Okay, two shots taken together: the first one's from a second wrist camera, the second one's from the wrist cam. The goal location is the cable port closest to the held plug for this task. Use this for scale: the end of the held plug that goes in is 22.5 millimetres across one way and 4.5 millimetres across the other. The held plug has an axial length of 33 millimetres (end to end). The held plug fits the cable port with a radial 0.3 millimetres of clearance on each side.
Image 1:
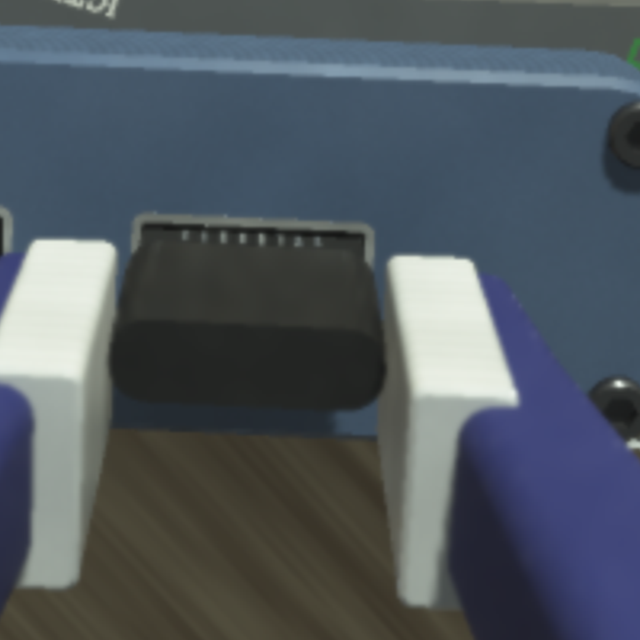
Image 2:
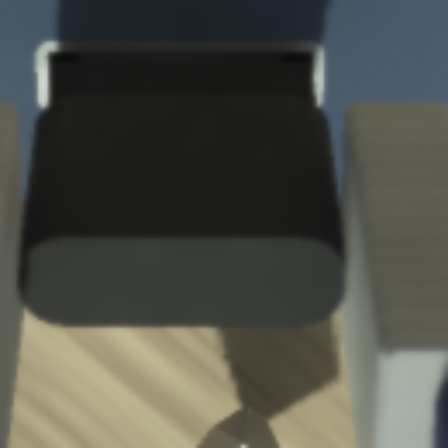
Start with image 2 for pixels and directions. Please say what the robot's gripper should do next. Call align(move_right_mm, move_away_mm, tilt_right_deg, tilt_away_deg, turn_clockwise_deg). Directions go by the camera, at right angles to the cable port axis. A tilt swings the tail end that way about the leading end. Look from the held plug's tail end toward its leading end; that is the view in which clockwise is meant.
align(-0.2, 0.0, 0, 0, 0)
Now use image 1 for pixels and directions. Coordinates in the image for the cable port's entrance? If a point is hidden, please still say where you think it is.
(252, 250)
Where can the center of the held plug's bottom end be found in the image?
(250, 253)
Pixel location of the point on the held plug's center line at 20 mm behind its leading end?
(248, 316)
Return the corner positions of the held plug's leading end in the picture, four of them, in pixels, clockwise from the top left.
(142, 227), (361, 238), (359, 279), (141, 269)
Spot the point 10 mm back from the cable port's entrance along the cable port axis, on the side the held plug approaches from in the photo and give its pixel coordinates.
(251, 279)
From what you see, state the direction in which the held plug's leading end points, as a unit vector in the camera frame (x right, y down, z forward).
[0.03, -0.22, 0.98]
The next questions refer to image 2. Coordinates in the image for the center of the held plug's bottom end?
(182, 83)
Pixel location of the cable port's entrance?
(180, 77)
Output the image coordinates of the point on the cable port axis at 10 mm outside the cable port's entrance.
(180, 130)
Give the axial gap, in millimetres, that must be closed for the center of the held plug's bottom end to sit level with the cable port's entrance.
1.2 mm
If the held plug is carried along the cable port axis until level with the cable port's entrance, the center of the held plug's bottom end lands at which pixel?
(182, 77)
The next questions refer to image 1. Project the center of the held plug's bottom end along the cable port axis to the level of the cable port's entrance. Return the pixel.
(250, 250)
